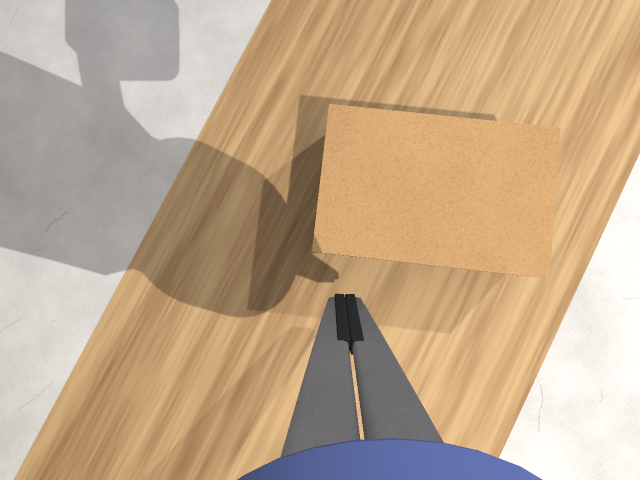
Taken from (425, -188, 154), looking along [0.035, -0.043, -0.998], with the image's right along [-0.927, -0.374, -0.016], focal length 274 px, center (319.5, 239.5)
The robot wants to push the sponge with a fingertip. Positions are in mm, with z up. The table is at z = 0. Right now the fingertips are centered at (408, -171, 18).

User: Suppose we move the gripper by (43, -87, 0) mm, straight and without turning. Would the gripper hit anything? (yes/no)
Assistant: yes

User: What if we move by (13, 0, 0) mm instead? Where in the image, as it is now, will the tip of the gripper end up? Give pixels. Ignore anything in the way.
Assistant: (319, 289)

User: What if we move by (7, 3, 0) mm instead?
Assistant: (329, 299)
